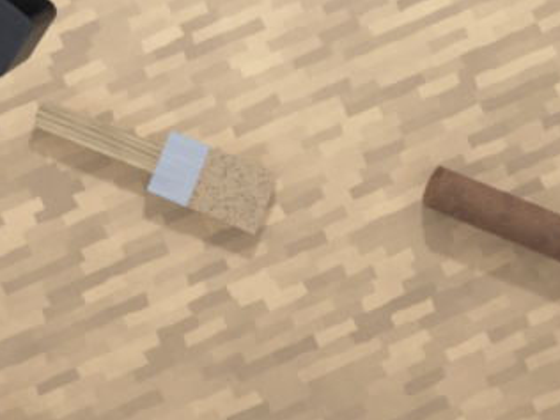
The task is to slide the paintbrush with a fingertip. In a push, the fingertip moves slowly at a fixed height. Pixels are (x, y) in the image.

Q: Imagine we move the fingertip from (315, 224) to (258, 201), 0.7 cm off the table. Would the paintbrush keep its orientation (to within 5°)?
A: Yes.
